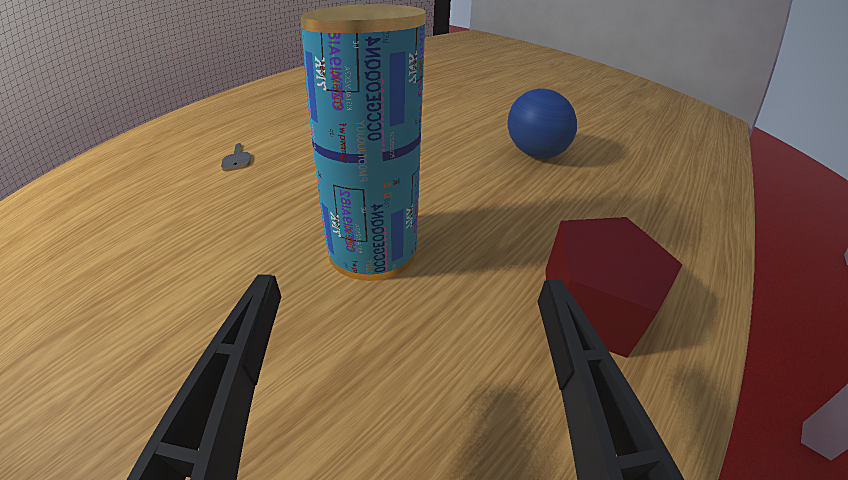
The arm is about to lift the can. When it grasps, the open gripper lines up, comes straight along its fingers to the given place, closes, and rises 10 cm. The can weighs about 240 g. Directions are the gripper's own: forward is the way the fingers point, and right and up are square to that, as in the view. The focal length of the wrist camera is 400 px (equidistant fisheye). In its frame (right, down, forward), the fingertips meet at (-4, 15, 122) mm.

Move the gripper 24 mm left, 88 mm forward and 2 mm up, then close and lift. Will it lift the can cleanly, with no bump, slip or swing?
Yes

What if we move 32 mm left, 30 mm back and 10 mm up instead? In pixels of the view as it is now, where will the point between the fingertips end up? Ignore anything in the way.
(279, 348)

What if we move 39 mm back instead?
(407, 407)
